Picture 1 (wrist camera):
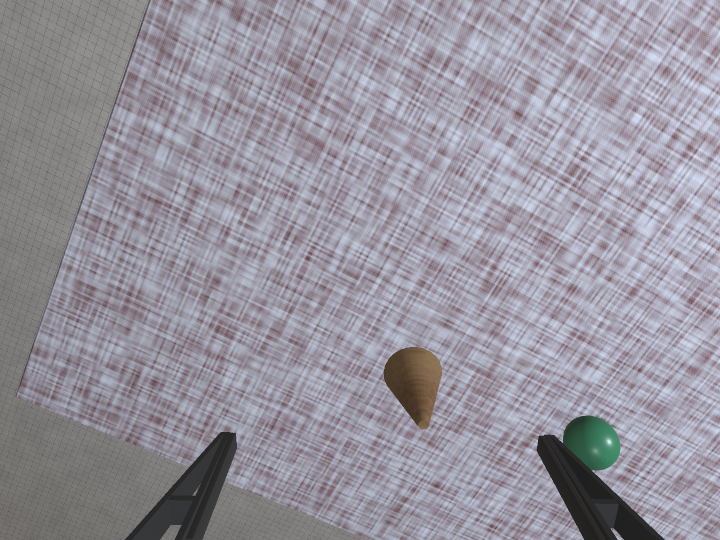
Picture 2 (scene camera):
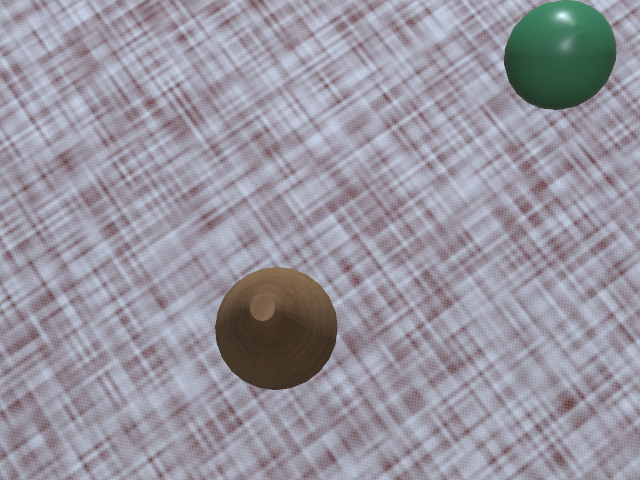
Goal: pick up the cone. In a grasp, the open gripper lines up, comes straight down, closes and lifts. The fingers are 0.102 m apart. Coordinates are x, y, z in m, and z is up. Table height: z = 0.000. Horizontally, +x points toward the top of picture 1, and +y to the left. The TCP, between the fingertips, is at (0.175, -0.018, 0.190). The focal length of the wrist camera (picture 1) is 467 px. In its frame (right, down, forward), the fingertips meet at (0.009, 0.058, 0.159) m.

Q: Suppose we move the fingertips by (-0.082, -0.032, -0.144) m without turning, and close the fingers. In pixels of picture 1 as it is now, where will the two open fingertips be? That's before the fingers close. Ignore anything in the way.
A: (346, 404) and (494, 406)

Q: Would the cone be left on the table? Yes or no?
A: No

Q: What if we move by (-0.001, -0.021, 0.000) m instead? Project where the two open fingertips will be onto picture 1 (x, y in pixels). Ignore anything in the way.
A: (298, 442) and (598, 444)

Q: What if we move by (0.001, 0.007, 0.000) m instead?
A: (216, 437) and (516, 440)

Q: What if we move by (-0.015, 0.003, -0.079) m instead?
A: (272, 364) and (472, 366)

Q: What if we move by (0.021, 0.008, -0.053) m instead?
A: (246, 319) and (481, 321)

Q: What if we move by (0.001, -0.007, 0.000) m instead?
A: (257, 436) and (558, 439)

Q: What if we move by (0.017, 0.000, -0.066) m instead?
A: (269, 316) and (490, 318)

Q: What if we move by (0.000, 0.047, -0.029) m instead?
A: (138, 392) and (393, 394)
